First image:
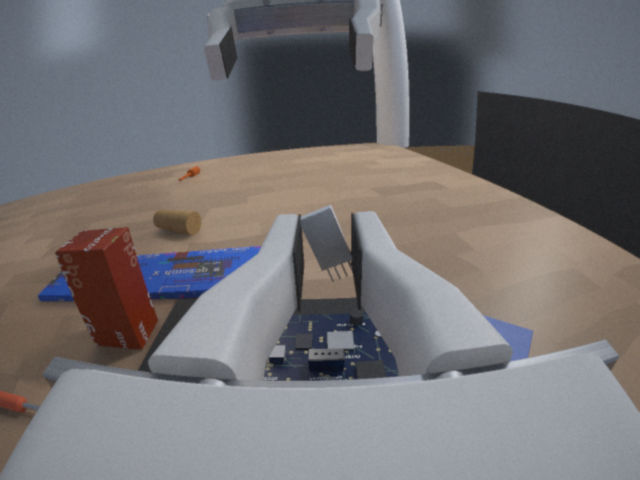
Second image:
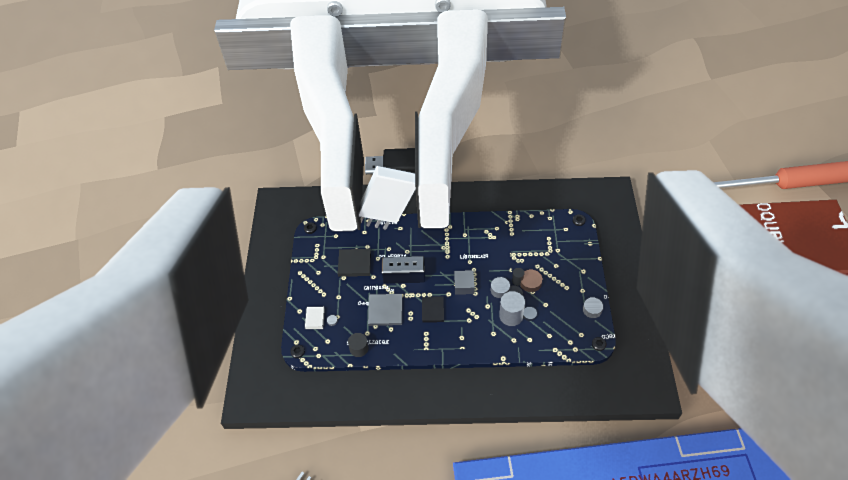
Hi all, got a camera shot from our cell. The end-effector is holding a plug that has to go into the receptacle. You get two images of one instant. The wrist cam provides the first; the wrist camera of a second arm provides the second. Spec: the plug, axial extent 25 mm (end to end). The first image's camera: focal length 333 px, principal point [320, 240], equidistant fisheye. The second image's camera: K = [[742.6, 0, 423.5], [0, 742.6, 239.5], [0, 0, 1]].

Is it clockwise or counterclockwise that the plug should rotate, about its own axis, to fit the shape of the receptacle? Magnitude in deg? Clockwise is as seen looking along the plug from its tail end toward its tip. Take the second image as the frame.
0°

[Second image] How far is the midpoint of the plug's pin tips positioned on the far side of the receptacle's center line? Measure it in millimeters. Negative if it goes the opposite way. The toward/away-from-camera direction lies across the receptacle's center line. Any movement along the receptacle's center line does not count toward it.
-5.8

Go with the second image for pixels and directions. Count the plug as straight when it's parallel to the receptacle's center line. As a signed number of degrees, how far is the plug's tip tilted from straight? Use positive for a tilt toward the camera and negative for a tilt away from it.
-6°

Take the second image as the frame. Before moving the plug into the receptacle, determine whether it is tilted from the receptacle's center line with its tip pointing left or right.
left

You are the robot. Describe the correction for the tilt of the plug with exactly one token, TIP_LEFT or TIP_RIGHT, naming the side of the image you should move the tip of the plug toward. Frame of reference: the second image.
TIP_RIGHT

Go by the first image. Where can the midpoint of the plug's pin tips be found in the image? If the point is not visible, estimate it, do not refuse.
[343, 277]

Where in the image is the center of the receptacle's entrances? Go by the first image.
[326, 353]

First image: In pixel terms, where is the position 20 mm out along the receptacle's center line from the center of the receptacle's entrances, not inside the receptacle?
[324, 313]

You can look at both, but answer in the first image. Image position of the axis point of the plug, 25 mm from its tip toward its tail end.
[315, 213]

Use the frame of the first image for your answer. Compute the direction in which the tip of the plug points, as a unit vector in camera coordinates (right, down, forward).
[0.39, 0.85, 0.35]

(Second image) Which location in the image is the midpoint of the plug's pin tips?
[372, 225]

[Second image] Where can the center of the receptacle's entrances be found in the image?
[403, 263]

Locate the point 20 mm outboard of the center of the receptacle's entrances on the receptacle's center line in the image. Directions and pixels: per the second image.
[398, 227]

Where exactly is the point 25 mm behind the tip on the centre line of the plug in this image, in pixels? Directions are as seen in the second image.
[397, 175]

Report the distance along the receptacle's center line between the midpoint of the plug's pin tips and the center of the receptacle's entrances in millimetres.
30.0 mm

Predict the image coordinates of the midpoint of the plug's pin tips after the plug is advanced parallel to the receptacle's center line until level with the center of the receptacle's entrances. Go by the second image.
[381, 281]

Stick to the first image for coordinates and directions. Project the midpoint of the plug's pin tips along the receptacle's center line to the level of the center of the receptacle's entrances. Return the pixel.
[343, 341]

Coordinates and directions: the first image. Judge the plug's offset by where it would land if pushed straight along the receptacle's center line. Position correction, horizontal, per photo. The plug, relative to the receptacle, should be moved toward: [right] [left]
Left

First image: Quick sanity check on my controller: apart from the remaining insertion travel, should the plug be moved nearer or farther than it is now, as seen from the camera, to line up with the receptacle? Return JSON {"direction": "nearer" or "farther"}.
{"direction": "nearer"}

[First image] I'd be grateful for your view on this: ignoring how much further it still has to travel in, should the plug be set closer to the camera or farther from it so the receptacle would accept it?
closer
